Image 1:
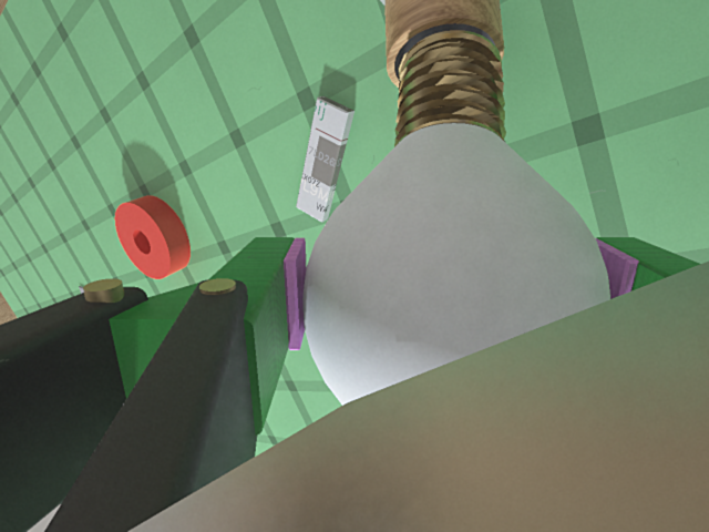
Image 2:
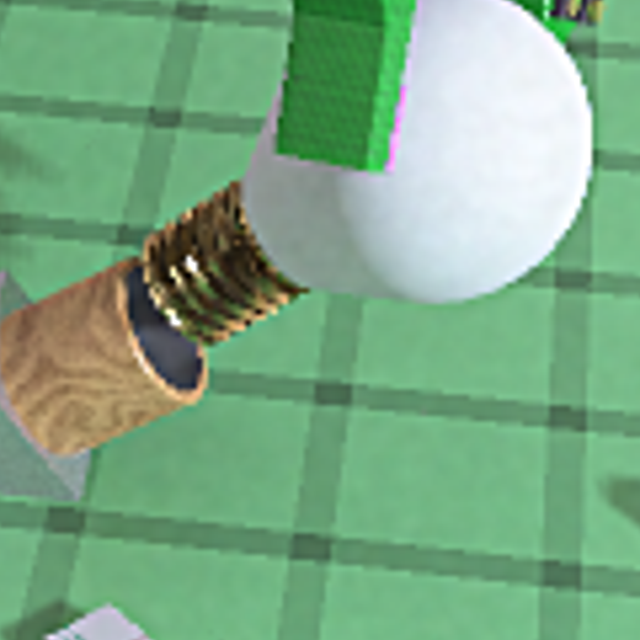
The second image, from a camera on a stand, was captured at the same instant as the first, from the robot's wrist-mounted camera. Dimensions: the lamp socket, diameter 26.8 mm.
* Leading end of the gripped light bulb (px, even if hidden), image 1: [449, 69]
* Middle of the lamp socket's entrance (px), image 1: [444, 63]
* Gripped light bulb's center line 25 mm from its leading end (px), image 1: [448, 155]
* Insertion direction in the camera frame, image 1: [-0.01, -0.97, 0.24]
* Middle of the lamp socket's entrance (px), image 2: [163, 328]
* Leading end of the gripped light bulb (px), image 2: [181, 290]
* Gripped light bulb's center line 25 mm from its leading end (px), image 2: [281, 230]
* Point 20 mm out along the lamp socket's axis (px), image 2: [249, 289]
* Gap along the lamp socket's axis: 6.5 mm
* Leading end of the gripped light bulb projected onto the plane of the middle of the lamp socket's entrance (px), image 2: [154, 302]
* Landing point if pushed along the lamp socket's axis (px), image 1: [448, 48]
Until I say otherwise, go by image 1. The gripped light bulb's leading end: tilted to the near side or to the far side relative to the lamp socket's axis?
Far side
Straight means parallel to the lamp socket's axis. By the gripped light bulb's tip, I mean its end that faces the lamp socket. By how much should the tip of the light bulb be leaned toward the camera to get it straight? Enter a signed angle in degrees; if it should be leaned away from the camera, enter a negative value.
5°
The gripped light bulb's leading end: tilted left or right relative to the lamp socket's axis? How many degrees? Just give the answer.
4° right
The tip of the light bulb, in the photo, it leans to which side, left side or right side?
right
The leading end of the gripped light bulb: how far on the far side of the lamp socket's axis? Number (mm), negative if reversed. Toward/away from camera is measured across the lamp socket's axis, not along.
-5.3
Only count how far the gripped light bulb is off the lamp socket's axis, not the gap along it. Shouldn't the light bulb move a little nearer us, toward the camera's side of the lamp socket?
No
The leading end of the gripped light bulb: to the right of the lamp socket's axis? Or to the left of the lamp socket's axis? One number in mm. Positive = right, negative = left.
1.4
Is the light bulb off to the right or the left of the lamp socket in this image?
The right
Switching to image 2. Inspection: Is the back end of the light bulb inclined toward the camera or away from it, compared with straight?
The back end is inclined 4° toward the camera.
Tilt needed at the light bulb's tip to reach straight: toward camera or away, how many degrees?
Toward, 4°
